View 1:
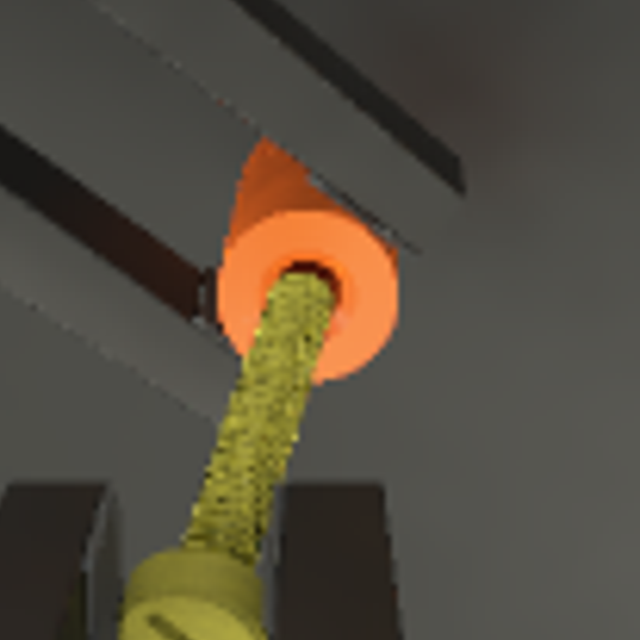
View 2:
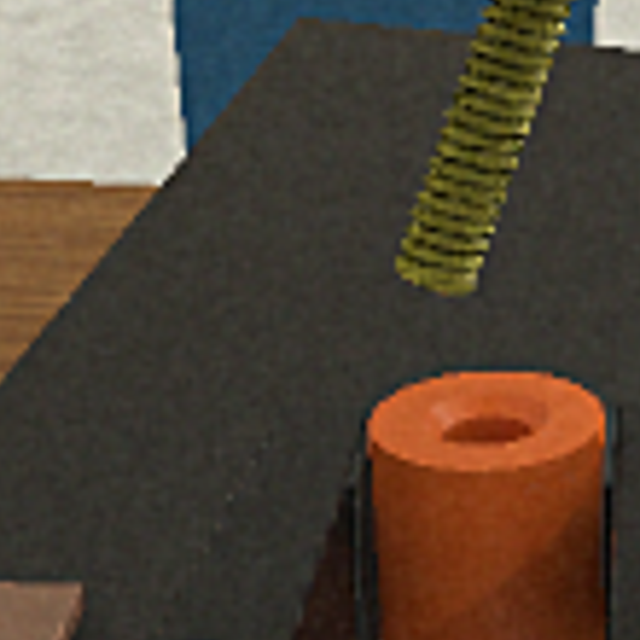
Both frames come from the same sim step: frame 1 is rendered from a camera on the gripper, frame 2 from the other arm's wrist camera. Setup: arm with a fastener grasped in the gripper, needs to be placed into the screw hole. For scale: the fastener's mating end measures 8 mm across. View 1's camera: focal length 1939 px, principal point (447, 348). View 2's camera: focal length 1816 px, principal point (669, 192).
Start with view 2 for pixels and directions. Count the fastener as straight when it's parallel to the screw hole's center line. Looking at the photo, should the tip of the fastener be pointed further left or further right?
It should be pointed further right.
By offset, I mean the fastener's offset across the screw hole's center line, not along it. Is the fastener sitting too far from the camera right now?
No
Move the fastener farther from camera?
Yes
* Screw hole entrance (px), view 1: (307, 297)
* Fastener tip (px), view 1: (302, 297)
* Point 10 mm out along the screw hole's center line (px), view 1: (305, 324)
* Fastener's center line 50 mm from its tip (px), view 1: (202, 604)
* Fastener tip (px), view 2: (432, 278)
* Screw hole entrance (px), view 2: (487, 417)
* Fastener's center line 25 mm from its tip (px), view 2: (520, 29)
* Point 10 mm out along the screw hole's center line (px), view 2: (483, 322)
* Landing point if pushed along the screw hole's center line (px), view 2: (440, 433)
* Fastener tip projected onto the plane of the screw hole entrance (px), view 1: (306, 256)
